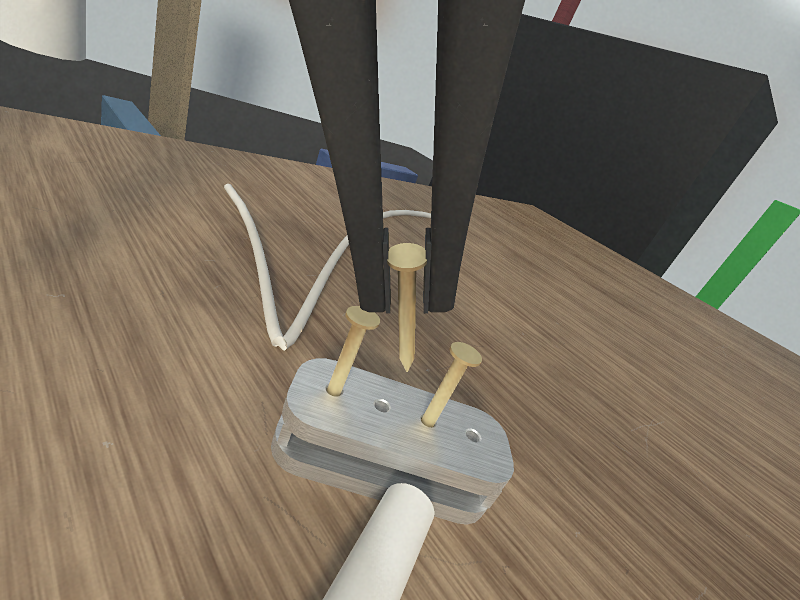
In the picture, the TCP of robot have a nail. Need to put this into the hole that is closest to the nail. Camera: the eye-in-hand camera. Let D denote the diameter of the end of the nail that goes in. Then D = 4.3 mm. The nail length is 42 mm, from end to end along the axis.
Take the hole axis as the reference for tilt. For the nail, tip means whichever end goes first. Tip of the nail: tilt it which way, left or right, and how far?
16° to the left
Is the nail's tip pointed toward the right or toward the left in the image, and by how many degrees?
Toward the right, 16°
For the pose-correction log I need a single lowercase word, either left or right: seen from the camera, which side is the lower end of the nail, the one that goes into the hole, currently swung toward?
right
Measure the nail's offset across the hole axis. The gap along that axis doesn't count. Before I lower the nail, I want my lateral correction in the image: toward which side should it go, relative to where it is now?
The left.
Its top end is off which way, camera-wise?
Toward the camera.
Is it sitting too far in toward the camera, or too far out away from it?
Too far out away from it
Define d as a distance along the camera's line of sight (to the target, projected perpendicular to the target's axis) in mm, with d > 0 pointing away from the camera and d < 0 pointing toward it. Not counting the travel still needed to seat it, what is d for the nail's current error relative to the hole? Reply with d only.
1.6
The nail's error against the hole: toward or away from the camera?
Away
